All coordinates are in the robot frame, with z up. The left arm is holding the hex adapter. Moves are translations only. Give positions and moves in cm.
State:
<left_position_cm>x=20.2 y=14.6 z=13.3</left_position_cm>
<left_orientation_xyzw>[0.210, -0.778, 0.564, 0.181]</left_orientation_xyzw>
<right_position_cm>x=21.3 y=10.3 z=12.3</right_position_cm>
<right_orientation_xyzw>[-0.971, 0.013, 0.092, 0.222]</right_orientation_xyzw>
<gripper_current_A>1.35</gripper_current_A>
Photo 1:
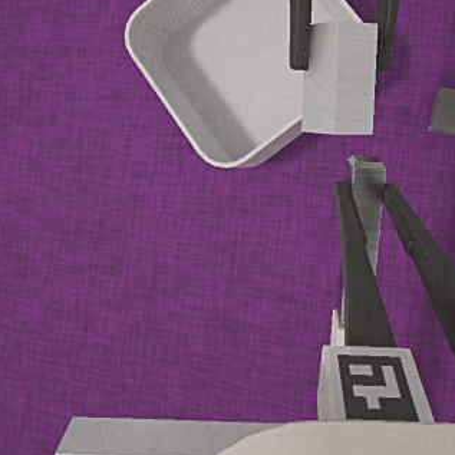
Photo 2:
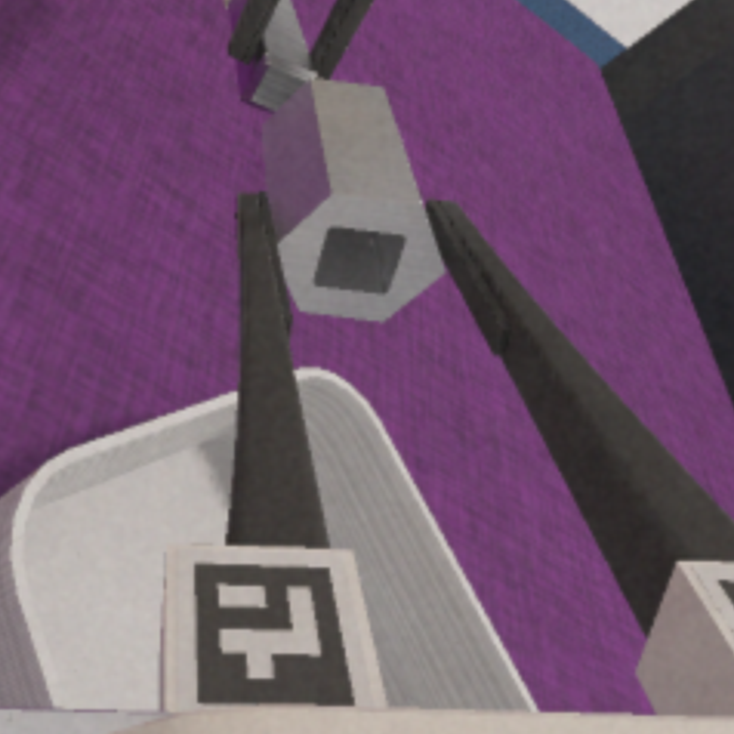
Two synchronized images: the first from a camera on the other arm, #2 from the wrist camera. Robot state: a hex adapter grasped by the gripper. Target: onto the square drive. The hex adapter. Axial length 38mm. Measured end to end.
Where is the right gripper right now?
x=21.3 y=10.3 z=12.3
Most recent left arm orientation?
[0.210, -0.778, 0.564, 0.181]
